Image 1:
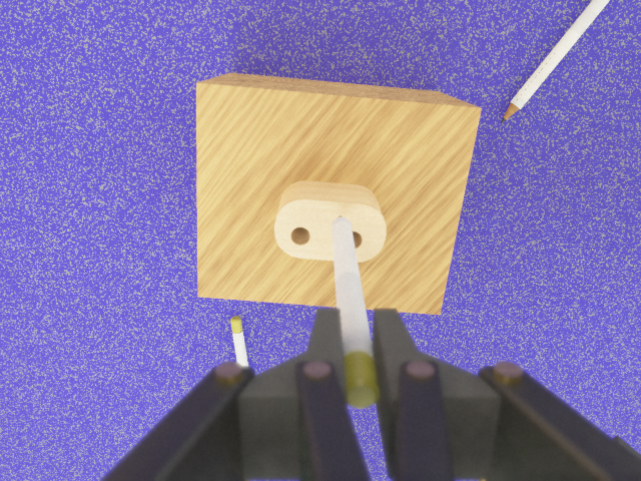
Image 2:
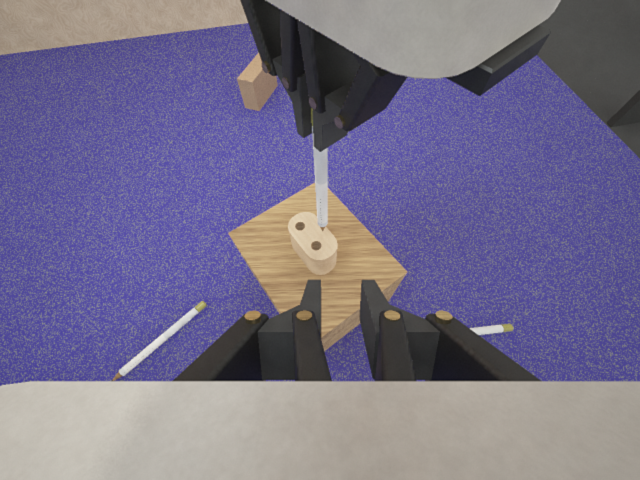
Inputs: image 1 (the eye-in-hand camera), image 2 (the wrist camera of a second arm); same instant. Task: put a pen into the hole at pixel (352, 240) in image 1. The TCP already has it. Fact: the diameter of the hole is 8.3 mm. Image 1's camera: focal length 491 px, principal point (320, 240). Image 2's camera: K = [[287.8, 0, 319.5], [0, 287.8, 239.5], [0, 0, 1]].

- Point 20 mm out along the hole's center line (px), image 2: (315, 232)
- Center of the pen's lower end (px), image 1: (340, 216)
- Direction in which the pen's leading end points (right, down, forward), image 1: [0.00, -0.37, 0.93]
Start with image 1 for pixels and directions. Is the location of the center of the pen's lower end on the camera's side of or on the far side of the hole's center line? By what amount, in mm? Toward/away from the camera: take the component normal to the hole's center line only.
Camera's side, 12.4 mm
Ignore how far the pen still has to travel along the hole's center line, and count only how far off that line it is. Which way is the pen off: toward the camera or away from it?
Toward the camera, 12.4 mm.
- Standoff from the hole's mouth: 2.3 mm
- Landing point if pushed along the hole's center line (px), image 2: (322, 232)
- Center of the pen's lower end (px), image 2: (322, 231)
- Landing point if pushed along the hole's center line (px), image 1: (339, 214)
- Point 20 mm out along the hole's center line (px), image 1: (355, 259)
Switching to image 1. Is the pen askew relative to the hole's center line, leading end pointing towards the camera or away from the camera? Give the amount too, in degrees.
0°
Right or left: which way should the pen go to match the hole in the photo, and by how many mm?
Right, 3.7 mm
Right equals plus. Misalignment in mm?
-3.7 mm
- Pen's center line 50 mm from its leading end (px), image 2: (321, 191)
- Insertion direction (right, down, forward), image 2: [0.02, 0.48, 0.88]
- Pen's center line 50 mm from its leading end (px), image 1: (346, 266)
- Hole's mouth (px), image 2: (316, 245)
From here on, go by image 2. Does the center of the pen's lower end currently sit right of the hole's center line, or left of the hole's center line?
Right
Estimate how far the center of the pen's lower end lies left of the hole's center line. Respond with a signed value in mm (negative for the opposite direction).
-5.7
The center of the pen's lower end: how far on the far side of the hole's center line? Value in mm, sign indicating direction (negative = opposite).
11.6
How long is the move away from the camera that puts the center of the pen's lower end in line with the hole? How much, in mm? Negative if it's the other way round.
-11.6
